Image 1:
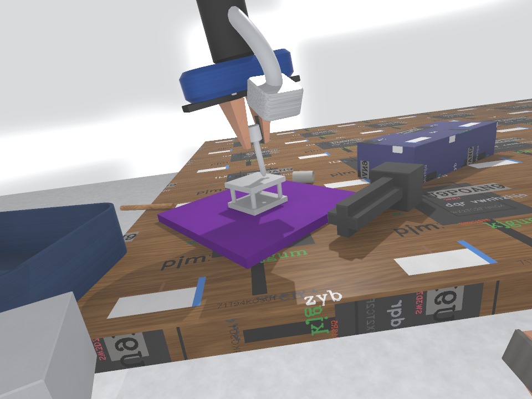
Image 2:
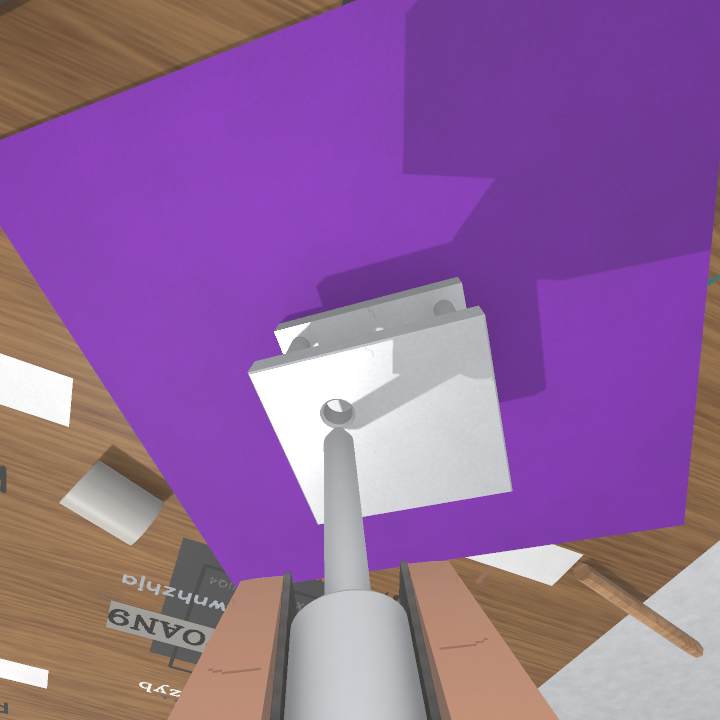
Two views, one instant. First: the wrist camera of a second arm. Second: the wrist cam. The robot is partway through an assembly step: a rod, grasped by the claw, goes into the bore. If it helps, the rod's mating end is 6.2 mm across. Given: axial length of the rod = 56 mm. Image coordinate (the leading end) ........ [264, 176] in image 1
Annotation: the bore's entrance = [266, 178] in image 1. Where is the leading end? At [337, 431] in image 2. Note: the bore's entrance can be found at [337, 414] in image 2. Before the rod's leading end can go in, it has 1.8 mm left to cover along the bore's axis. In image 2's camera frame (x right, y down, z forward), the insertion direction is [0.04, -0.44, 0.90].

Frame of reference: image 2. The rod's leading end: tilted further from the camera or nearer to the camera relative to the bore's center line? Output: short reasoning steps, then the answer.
If it were straight, the rod would be seen about 37° from end-on
It's seen about 36° from end-on
Its back end leans 37 - 36 = 1° nearer to the camera, so its leading end points further from the camera
So: further
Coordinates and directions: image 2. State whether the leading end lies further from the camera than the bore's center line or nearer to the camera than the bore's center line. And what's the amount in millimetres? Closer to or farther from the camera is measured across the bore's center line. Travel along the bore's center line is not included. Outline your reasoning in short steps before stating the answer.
Image 2: leading end at [337, 431], bore at [337, 414]
Image 1: leading end at [264, 176], bore at [266, 178]
Let g be the gap along the axis, d the offset away from image 2's camera, and s the offset to the right in image 2
s ≈ 0.7 mm
In image 2 it looks 3.8 mm out along the axis: 0.57 g + 0.82 d - 0.01 s = 3.8
In image 1 it looks 2.5 mm out along the axis: 0.97 g + 0.25 d - 0.07 s = 2.5
Solving: g = 1.7 mm, d = 3.4 mm
So: further, 3.4 mm
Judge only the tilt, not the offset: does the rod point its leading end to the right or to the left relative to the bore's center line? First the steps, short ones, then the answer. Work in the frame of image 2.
Leading end at [337, 431]
30 mm back along its center line: [345, 552]
If it were straight, that would be at [318, 554]
The difference has a component of 25.7 px to the right
At about 6.75 px/mm, that's 25.7 / 6.75 = 3.8 mm
Its back end leans asin(3.8 / 30) = 7° that way, so its leading end points to the left
So: left
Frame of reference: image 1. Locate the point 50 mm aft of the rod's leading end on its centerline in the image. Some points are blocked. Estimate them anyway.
[253, 131]
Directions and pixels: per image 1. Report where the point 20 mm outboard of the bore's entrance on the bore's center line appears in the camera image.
[263, 160]
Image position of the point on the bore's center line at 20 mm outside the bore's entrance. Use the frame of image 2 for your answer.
[326, 479]
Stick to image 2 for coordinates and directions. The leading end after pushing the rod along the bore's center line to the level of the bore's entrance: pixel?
[338, 426]
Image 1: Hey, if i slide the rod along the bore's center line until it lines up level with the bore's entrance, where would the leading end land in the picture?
[264, 177]
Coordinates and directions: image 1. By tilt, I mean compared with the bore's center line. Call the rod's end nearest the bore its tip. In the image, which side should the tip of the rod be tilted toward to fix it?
Left
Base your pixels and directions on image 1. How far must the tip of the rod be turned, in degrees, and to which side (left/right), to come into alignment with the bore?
7 degrees, left
